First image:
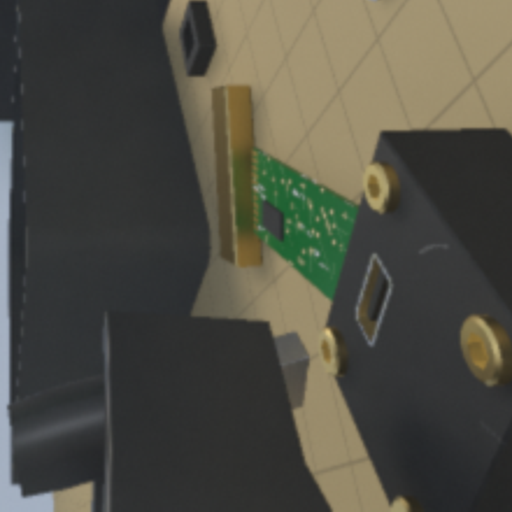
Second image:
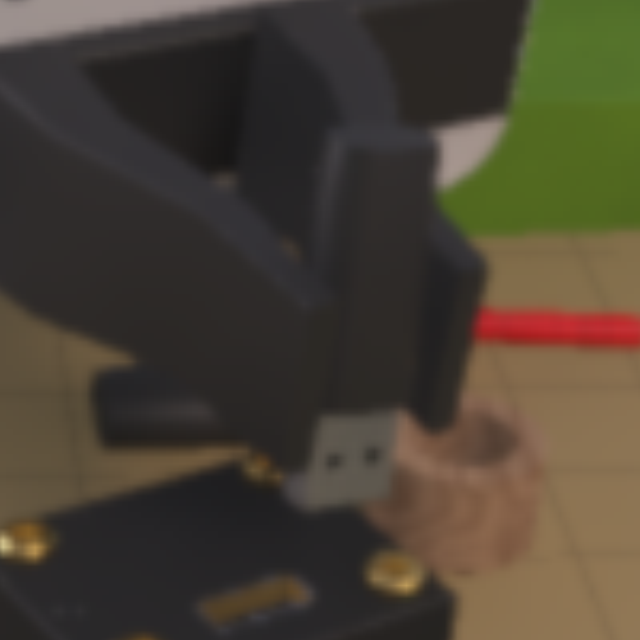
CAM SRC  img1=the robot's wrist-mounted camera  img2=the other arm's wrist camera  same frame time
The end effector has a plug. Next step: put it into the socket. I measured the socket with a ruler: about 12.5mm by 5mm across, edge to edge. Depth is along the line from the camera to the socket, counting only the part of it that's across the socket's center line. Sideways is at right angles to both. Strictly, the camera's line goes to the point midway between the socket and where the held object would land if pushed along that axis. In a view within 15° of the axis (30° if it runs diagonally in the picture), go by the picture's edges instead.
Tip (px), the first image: [300, 368]
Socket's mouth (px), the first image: [373, 300]
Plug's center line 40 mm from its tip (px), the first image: [35, 444]
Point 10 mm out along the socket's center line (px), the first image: [307, 303]
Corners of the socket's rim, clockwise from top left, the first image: [374, 255], [391, 283], [371, 344], [356, 315]
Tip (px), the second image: [336, 497]
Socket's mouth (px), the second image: [255, 602]
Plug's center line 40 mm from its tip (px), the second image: [380, 163]
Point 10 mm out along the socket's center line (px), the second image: [262, 529]
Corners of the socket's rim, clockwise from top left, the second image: [196, 606], [288, 576], [313, 598], [220, 629]
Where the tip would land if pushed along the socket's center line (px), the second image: [328, 566]
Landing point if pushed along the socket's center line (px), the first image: [361, 364]
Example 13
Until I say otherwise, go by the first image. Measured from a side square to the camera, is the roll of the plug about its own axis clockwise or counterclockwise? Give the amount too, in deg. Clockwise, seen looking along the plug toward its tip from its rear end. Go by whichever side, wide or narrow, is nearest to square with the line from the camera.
Counterclockwise, 29°
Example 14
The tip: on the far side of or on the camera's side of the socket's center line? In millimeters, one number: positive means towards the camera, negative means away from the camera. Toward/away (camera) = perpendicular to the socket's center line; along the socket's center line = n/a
-8
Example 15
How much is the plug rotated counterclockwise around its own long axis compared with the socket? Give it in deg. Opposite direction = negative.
-2
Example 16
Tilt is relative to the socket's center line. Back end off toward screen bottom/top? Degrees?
Toward screen bottom, 10°
